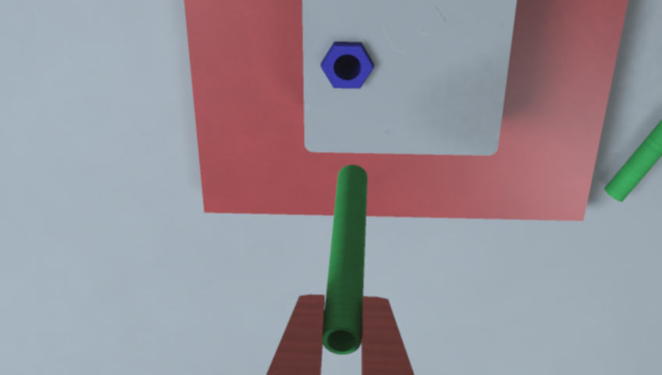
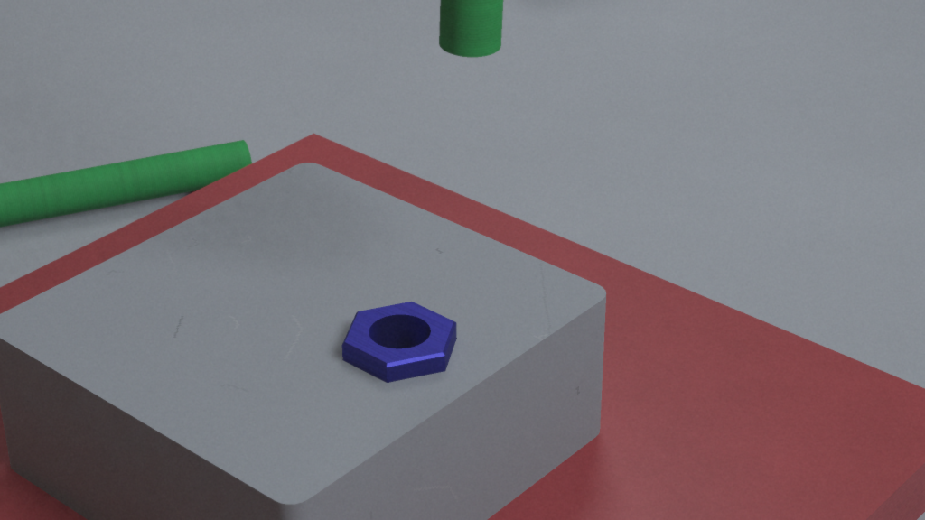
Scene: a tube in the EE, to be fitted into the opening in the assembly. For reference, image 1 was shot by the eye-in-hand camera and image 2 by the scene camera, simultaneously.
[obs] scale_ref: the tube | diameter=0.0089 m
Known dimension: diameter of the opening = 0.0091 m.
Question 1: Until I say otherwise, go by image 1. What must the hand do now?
Move the tube 2.8 mm left and 18.8 mm toward the camera. Then push it straight in.
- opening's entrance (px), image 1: (347, 67)
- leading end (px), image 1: (352, 177)
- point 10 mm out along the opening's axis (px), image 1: (346, 79)
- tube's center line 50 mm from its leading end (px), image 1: (345, 286)
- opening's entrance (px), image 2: (399, 331)
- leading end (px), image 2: (470, 44)
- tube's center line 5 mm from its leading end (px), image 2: (471, 11)
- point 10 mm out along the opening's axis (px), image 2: (398, 273)
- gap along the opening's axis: 38.7 mm
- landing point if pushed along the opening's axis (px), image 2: (470, 274)
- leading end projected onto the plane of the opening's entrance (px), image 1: (353, 119)

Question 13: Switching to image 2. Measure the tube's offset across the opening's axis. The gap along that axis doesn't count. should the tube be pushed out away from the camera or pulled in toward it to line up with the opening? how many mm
pulled in toward the camera, 15.8 mm
